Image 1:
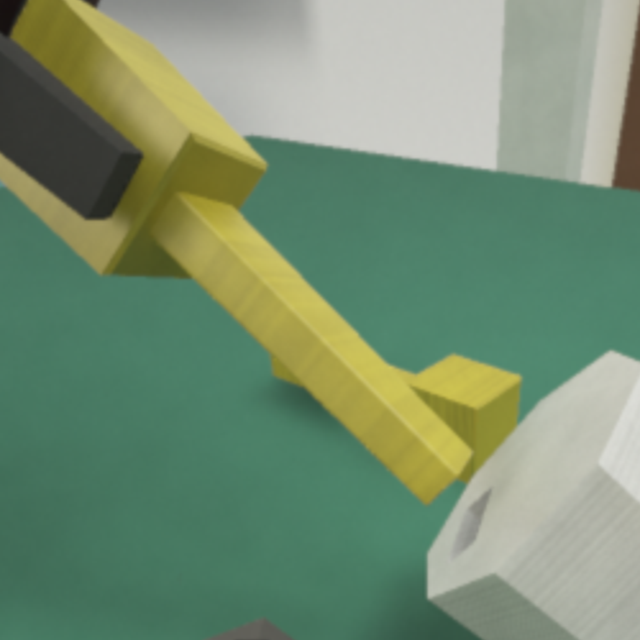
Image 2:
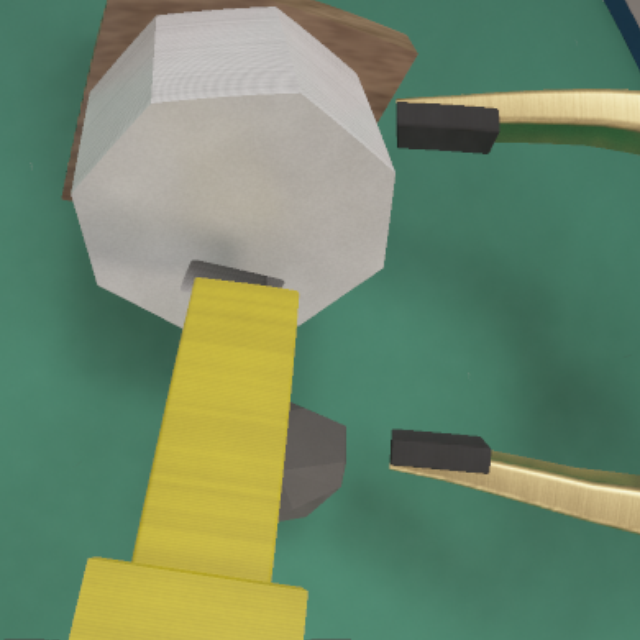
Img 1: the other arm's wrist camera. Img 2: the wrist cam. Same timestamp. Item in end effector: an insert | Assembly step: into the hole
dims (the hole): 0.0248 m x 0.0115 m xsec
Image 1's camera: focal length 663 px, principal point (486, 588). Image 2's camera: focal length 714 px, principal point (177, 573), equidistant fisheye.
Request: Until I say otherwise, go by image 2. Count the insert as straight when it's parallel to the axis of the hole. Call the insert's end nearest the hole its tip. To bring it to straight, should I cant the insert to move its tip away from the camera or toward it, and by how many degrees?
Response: Tip toward the camera, 3.6°
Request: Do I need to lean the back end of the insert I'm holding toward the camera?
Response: No.
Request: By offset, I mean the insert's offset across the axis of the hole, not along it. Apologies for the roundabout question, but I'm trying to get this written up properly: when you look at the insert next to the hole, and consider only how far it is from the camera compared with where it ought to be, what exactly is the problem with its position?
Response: It's too close to the camera
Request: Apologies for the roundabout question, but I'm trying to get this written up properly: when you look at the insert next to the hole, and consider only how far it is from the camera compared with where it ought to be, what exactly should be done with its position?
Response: Move it farther from the camera
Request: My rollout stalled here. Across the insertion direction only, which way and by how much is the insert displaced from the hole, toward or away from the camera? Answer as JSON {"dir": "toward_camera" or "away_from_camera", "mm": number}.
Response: {"dir": "toward_camera", "mm": 6.6}
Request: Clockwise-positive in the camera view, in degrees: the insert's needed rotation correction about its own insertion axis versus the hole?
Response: 15.7°
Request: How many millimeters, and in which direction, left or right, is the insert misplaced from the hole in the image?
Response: 3.0 mm, right
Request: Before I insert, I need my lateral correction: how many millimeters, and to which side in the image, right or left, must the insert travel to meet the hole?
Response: 3.0 mm, left
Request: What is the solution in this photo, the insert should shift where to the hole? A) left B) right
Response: A
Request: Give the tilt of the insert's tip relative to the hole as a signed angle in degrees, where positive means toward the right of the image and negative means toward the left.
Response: +8.9°
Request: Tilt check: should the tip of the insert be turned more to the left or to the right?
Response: left
